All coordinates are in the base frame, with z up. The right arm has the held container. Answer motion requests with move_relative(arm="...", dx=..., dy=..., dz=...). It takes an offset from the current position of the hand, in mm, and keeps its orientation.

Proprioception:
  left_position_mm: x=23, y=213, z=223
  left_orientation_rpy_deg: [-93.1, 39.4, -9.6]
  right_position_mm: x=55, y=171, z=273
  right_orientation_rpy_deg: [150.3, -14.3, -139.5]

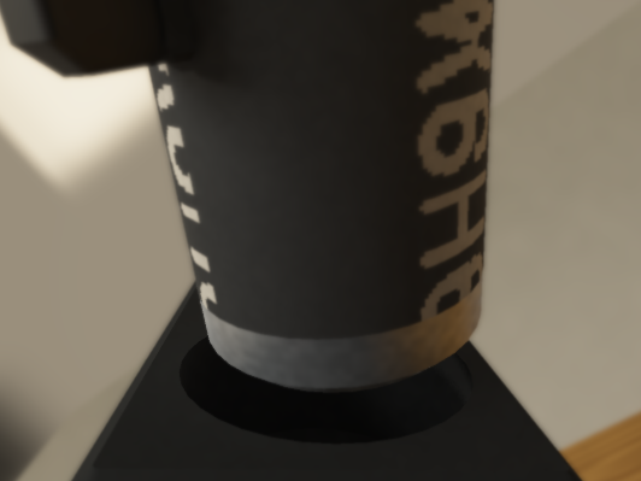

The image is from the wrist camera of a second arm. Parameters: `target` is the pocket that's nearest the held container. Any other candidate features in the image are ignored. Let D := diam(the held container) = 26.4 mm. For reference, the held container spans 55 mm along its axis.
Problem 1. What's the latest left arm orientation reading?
[-93.1, 39.4, -9.6]

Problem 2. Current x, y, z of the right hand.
x=55, y=171, z=273
